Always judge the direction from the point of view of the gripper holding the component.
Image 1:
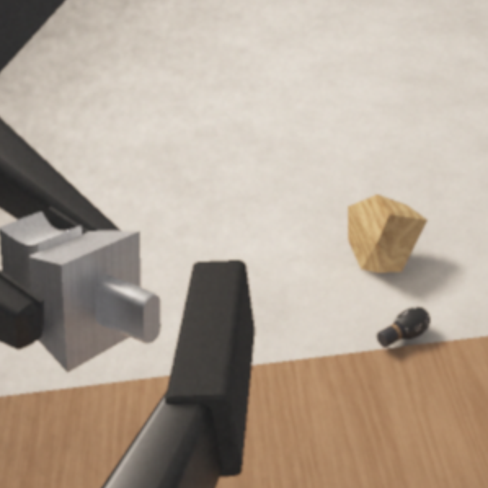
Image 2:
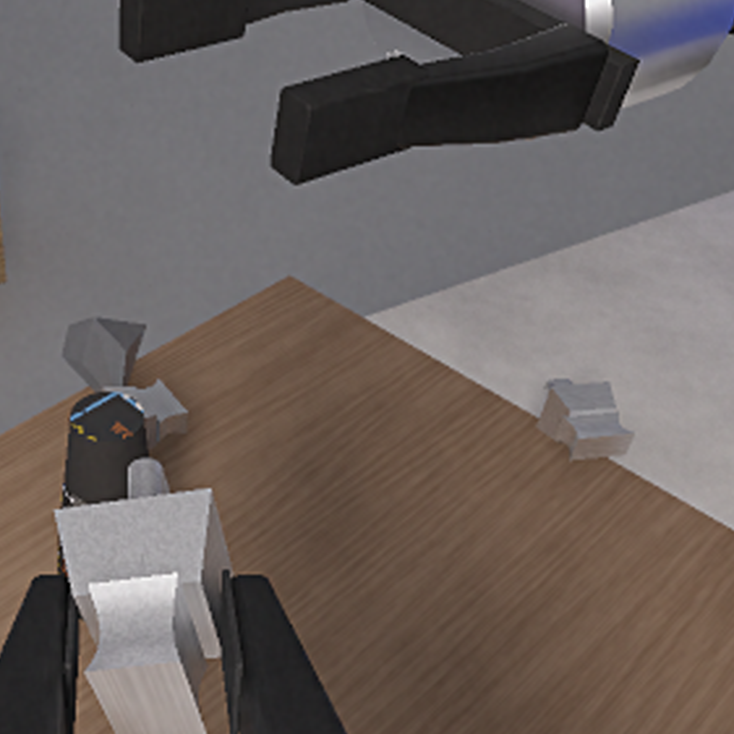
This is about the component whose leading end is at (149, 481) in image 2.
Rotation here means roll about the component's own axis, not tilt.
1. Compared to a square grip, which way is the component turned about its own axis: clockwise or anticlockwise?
Anticlockwise
